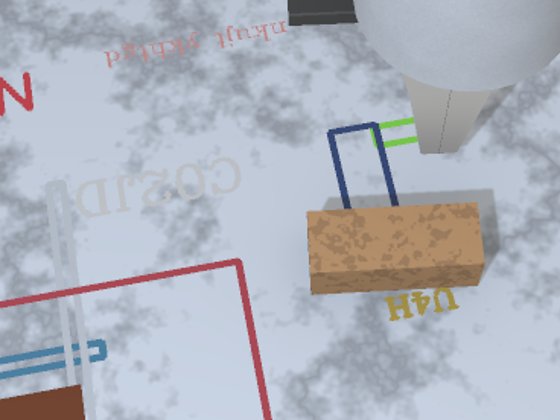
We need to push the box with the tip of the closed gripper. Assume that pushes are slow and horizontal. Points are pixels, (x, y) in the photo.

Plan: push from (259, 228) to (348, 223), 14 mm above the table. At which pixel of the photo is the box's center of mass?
(393, 248)

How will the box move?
It slides, and turns clockwise by about 10° (seen from above).
